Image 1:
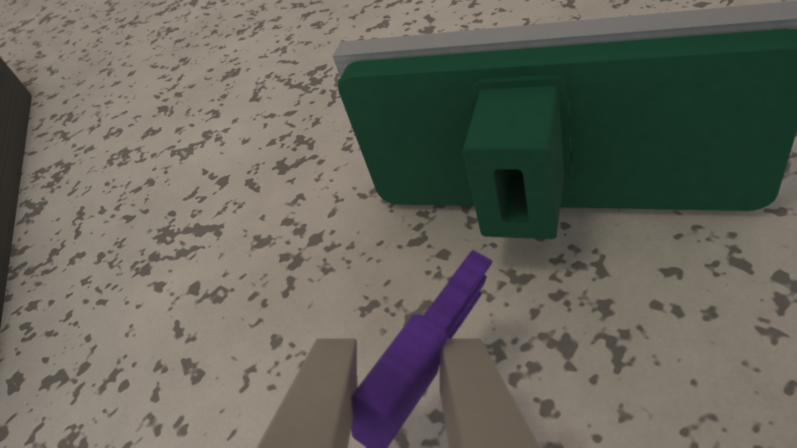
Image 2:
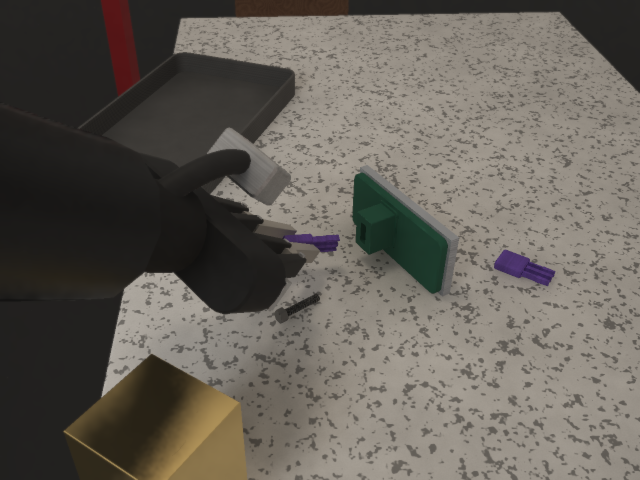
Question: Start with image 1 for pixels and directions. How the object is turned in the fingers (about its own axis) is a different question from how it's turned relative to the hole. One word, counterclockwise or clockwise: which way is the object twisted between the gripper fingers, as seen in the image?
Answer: clockwise

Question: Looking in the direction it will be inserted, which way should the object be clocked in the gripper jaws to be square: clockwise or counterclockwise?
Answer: Counterclockwise

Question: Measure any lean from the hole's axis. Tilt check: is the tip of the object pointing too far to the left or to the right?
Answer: right

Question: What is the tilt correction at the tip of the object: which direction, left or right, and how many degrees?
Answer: Left, 19°

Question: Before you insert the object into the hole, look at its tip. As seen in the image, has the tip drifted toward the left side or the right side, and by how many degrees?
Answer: The right side, 19 degrees

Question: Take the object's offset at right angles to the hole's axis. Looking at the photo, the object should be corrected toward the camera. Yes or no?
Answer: Yes

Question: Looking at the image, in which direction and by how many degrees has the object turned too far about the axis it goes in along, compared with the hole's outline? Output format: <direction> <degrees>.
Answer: clockwise 19

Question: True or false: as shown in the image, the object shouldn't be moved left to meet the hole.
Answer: True

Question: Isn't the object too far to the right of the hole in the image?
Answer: No
